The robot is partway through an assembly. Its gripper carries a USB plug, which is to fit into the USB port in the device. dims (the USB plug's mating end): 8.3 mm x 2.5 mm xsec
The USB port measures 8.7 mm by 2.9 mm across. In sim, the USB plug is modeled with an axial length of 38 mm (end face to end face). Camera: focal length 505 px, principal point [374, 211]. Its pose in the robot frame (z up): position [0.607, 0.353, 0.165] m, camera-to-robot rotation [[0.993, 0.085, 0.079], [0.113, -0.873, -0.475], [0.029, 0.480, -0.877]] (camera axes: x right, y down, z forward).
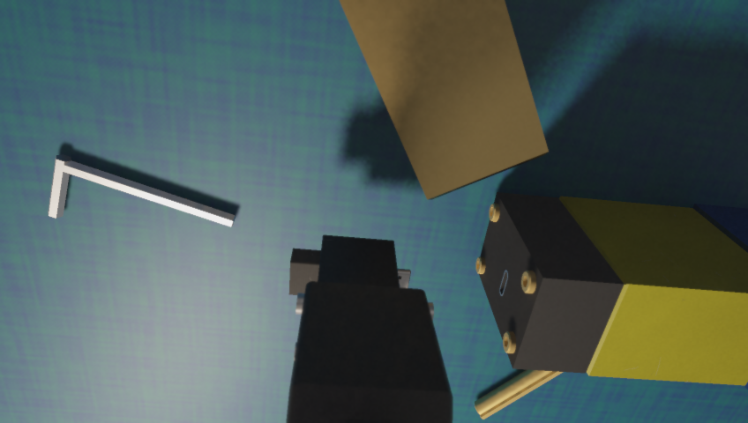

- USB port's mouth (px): [503, 283]
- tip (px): [408, 280]
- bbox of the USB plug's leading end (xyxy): [407, 269, 411, 290]
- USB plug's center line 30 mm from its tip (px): [316, 273]
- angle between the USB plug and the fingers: 90.1°
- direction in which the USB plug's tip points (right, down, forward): [0.99, 0.09, 0.08]
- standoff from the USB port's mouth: 32.2 mm
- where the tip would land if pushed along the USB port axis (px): [505, 287]
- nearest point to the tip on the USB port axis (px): [408, 275]
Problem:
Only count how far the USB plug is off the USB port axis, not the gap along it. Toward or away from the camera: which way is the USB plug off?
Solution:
Toward the camera
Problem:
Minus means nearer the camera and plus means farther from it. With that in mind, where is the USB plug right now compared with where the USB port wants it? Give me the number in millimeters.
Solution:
-2.0 mm
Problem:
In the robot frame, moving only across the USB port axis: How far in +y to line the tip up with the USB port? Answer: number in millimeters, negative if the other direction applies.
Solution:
0.0
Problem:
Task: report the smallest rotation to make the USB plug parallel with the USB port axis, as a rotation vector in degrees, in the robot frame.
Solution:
[0, 0, 0]
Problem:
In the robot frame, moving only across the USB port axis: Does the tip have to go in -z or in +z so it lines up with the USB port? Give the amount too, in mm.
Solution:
-z, 2.5 mm
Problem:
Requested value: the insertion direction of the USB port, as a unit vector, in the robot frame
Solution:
[1.00, 0.00, 0.00]
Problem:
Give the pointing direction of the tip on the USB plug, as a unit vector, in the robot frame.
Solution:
[1.00, 0.00, 0.00]
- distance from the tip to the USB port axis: 2.5 mm
